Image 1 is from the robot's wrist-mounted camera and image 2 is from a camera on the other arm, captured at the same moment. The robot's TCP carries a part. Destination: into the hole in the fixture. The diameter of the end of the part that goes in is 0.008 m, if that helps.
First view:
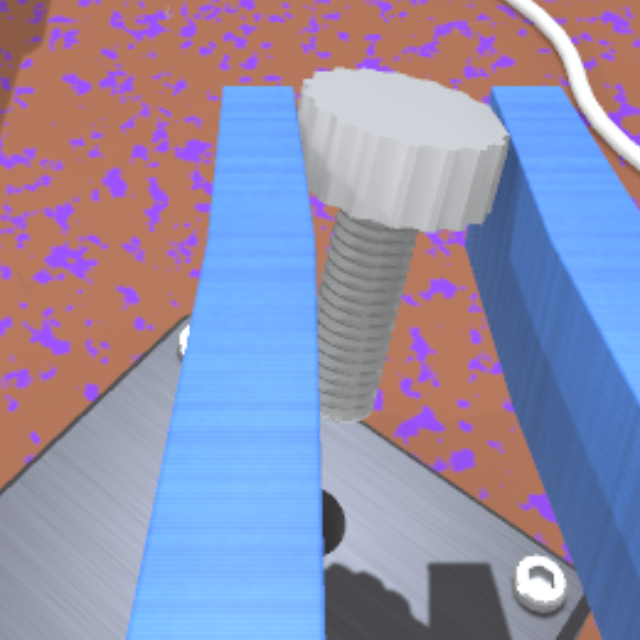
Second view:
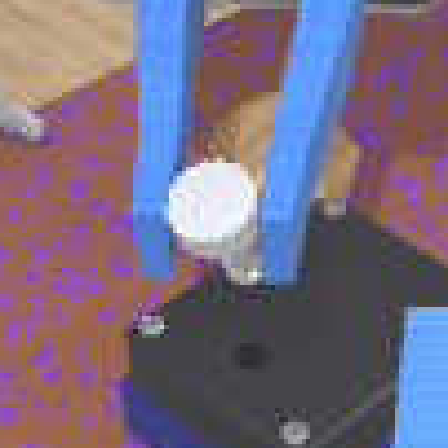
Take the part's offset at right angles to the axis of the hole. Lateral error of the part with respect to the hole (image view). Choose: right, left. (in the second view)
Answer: Left
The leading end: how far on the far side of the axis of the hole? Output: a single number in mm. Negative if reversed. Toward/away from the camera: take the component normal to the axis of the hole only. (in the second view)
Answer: 1.5
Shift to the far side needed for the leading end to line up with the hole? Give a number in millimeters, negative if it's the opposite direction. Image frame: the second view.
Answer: -1.5
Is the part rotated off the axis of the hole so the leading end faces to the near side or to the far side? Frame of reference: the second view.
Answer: far side
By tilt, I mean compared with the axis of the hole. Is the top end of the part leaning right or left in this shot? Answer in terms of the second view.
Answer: Left.
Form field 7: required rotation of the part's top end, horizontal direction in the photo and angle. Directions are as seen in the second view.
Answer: Right, 12°
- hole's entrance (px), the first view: (305, 520)
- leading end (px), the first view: (333, 399)
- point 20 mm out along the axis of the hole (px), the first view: (319, 420)
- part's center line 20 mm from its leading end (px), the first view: (378, 219)
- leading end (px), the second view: (246, 269)
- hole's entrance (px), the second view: (252, 355)
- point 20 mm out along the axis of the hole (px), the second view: (250, 293)
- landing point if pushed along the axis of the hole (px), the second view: (249, 351)
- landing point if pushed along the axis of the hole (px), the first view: (314, 532)
